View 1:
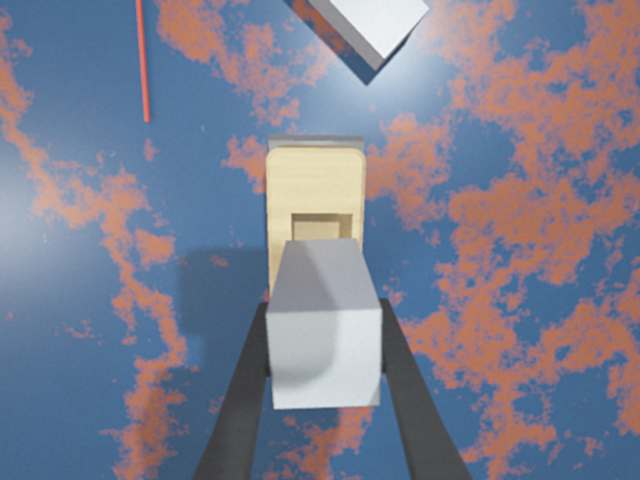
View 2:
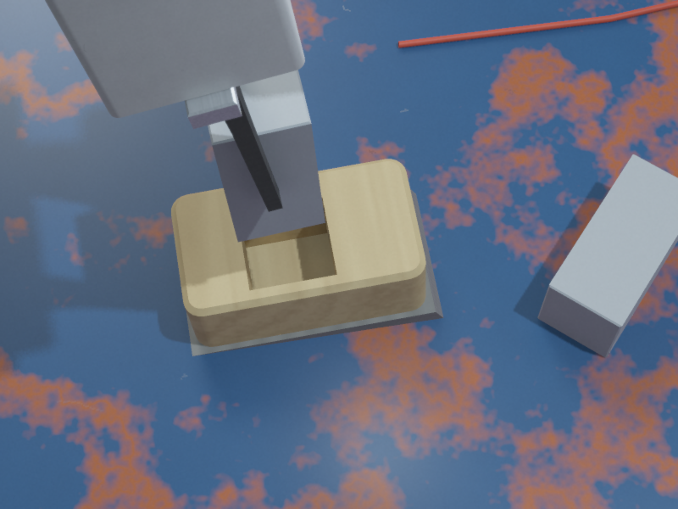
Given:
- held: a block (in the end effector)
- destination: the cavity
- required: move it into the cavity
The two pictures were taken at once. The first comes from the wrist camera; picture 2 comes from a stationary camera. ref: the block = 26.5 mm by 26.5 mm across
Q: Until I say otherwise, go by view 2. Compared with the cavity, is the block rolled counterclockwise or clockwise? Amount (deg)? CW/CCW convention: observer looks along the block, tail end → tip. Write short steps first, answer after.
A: Across its tip, its midline runs from (231, 204) to (314, 185)
Matched to the cavity, that would run from (231, 202) to (314, 187)
So it's rolled about 3° counterclockwise
Answer: Counterclockwise, 3°
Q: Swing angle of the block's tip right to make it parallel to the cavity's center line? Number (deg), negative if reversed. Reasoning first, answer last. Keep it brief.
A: Tip at (273, 194)
50 mm back along its center line: (255, 108)
If it were straight, that would be at (255, 108)
The difference has a component of 0.0 px left
At about 3.7 px/mm, that's 0.0 / 3.7 = 0.0 mm
Its tail end leans asin(0.0 / 50) = 0° that way
Answer: 0
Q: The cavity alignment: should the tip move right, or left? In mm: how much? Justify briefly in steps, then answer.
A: Tip at (273, 194), cavity at (286, 243)
Gap along the axis ≈ 33.9 mm
Pushed straight in, it lands at (283, 243)
Its miss has a component of 3.5 px left
Scale that way ≈ 3.11 px/mm
Offset = 3.5 / 3.11 = 1.1 mm
Answer: Right, 1.1 mm
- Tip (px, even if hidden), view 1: (322, 271)
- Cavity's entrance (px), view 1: (321, 242)
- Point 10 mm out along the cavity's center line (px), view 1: (321, 249)
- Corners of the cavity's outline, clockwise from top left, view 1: (291, 212), (352, 213), (350, 271), (291, 270)
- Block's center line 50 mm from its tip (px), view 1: (324, 342)
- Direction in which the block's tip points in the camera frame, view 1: [-0.01, -0.29, 0.96]
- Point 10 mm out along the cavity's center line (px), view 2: (283, 229)
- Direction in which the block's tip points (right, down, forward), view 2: [0.05, 0.43, 0.90]
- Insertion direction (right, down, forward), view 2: [0.05, 0.43, 0.90]
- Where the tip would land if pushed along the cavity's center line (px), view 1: (321, 244)
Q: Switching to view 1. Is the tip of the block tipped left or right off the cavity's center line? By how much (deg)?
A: 0°
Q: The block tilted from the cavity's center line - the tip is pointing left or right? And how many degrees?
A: 0°
